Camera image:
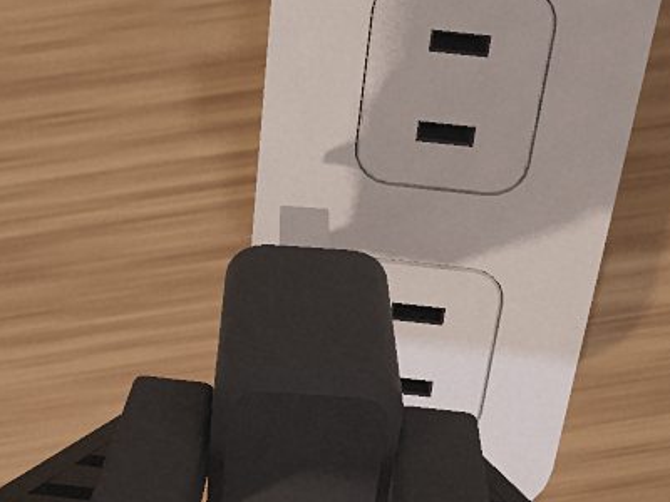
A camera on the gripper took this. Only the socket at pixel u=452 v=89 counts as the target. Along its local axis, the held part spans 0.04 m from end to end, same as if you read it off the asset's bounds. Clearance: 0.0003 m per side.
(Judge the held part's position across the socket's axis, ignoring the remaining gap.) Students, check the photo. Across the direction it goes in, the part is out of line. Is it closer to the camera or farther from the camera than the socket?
Farther
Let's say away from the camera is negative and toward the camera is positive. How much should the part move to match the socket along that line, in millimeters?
+19.9 mm
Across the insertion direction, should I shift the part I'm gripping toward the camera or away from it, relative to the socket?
I should shift it toward the camera.
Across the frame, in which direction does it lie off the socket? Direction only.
left
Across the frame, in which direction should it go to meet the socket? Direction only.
right
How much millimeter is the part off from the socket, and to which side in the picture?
20.4 mm to the left
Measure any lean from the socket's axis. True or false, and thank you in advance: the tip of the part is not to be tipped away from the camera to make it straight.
False
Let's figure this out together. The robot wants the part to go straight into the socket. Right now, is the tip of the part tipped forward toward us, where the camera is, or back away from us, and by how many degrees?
Forward toward us, 6.8 degrees.
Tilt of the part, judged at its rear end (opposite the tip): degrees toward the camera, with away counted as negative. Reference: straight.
-6.8°
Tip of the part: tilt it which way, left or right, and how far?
3.7° to the right
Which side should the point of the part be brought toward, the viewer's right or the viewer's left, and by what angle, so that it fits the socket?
The viewer's right, 3.7°
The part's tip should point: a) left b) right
b
